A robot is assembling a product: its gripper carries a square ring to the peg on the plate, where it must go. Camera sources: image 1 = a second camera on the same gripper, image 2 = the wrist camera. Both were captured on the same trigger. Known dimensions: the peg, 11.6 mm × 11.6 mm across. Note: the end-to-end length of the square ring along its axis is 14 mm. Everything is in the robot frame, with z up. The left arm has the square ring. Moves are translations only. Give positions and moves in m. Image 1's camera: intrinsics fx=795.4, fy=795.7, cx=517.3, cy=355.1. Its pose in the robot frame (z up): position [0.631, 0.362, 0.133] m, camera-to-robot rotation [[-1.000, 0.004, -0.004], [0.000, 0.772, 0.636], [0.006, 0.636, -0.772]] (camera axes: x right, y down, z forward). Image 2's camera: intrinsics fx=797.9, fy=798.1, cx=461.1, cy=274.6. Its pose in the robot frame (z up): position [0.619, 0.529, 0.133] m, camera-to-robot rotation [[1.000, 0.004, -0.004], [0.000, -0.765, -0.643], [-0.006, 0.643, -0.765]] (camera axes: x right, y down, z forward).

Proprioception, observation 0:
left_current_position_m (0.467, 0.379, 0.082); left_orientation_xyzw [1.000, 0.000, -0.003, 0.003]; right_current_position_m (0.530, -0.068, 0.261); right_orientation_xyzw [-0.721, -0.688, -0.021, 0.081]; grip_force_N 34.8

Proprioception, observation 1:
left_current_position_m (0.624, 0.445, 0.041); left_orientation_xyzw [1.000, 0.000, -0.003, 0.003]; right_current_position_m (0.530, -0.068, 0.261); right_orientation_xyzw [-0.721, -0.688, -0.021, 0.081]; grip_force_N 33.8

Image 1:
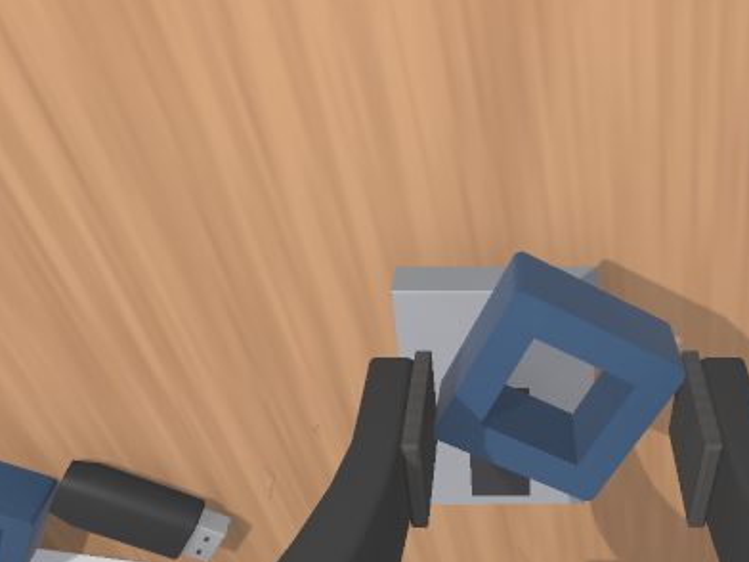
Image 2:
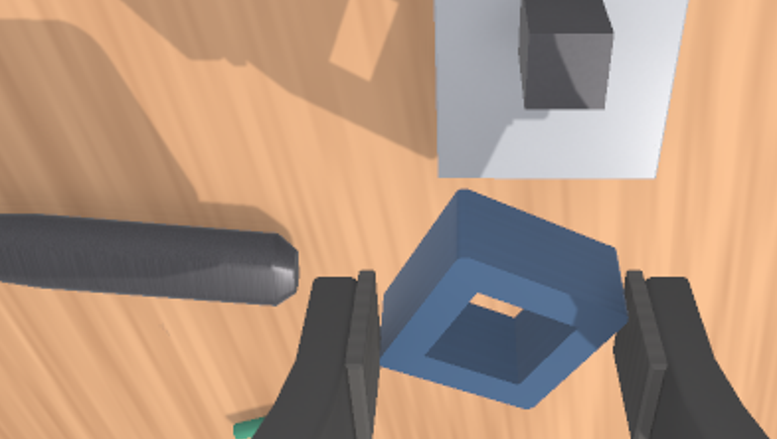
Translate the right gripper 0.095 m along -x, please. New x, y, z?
(0.435, -0.068, 0.261)
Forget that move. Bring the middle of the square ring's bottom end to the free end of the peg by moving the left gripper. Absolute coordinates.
(0.633, 0.478, 0.037)
